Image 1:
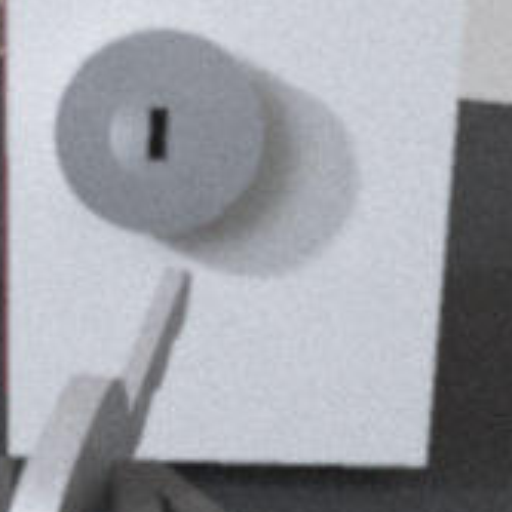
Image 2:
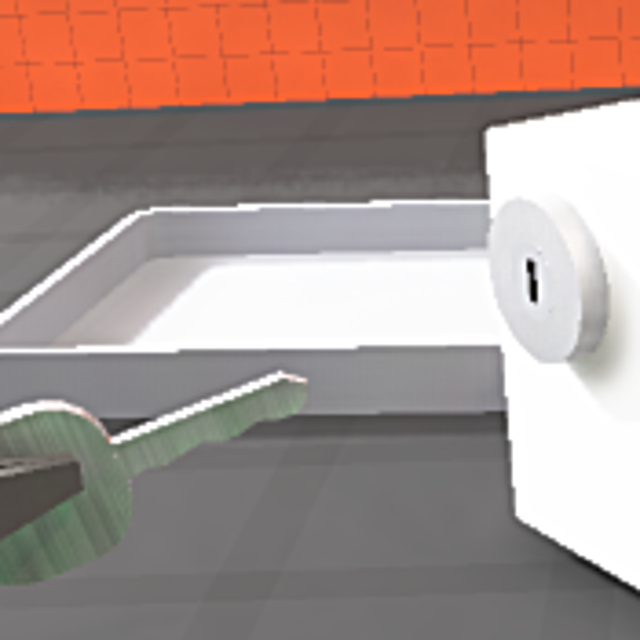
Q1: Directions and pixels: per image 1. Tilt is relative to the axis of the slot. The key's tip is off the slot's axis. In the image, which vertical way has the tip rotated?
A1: Up
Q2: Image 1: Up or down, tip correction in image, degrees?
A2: Down 13.7°
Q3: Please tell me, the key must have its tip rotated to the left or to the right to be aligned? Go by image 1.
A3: To the left.
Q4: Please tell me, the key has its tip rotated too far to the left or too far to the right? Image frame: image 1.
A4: Too far to the right.
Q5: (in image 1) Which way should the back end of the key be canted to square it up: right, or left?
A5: It should be canted right.
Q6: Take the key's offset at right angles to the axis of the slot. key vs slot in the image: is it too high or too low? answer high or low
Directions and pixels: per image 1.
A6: low
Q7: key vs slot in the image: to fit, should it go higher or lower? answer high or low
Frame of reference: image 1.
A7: high
